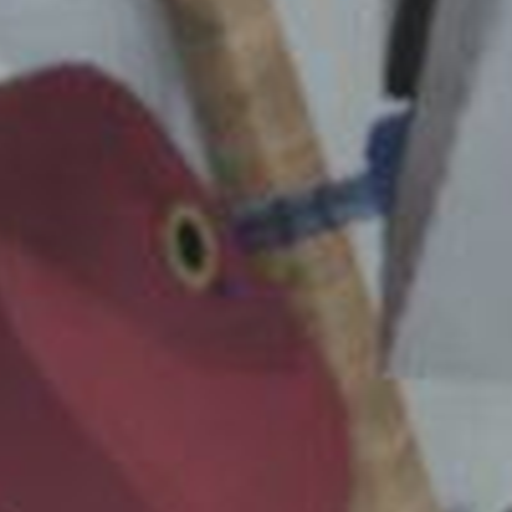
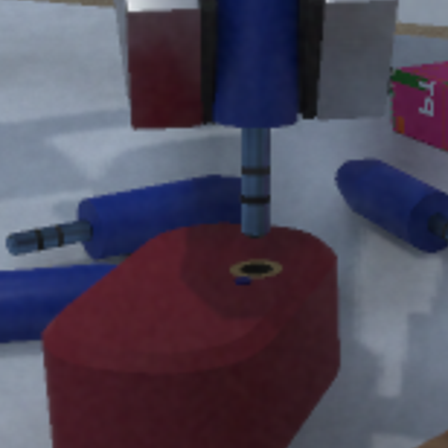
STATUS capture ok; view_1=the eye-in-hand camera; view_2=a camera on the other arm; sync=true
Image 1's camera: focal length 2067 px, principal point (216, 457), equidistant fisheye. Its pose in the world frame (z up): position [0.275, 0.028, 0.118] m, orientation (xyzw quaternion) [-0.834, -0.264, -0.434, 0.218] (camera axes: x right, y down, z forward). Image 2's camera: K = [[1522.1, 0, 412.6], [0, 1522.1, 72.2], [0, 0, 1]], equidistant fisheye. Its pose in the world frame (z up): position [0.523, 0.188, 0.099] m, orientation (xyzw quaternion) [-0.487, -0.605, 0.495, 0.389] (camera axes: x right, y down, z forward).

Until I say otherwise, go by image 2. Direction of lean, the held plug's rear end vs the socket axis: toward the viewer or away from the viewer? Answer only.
away
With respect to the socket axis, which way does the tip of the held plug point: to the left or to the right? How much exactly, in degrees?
left, 2.4°
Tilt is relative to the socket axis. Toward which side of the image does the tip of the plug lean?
Left
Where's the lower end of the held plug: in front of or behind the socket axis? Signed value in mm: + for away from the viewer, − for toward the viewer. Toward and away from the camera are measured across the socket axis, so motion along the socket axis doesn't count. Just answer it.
0
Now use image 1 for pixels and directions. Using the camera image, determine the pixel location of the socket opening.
(190, 245)
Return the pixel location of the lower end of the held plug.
(240, 234)
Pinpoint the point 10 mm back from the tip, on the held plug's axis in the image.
(354, 198)
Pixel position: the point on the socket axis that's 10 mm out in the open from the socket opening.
(306, 219)
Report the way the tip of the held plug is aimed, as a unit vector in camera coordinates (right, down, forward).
[-0.80, 0.20, 0.56]
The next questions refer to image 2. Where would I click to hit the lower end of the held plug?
(255, 235)
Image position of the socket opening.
(256, 269)
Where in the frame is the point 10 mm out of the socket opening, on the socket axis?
(253, 190)
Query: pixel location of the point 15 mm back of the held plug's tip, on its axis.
(255, 112)
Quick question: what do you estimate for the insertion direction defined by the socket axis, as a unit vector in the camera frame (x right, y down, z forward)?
[0.01, 0.98, 0.21]
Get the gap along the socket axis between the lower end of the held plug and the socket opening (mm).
4 mm
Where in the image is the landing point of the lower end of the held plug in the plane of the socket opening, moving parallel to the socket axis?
(256, 269)
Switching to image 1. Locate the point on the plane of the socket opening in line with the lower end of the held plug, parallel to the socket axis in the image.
(190, 245)
